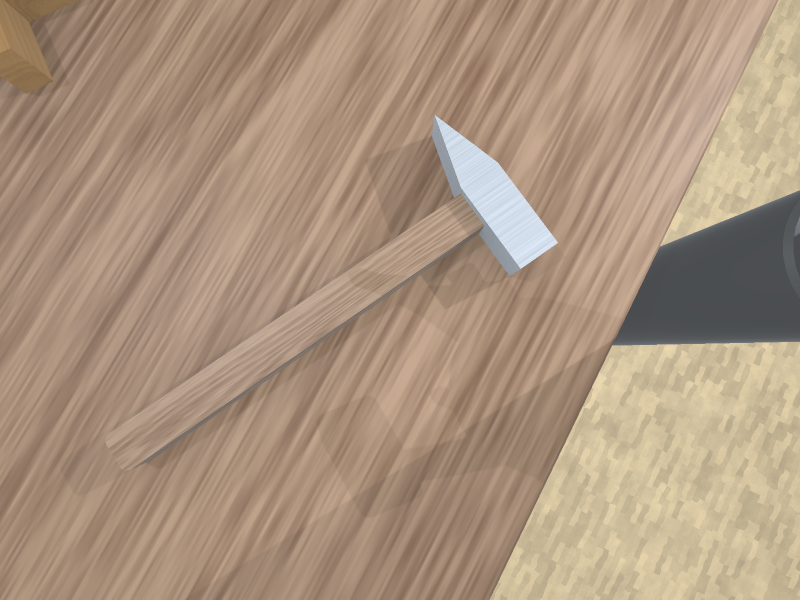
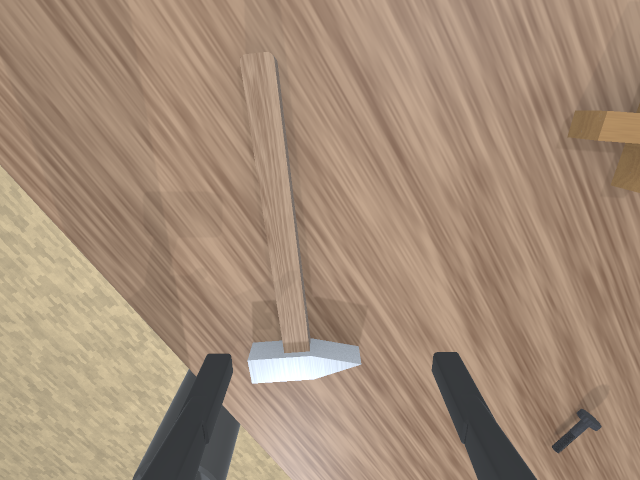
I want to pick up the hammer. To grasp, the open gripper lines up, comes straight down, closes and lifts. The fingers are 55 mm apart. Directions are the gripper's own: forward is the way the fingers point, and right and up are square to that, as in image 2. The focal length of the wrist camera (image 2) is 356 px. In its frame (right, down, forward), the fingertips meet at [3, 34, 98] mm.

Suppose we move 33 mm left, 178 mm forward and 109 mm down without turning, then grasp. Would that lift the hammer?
Yes
